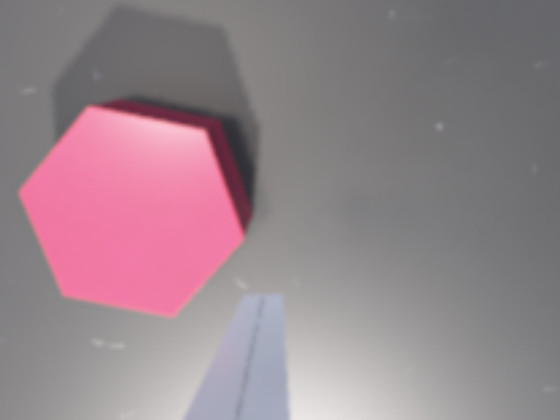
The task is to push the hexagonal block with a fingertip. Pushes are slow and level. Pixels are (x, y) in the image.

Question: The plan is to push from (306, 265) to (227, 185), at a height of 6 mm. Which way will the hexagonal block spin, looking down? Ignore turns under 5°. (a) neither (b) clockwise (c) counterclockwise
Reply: c
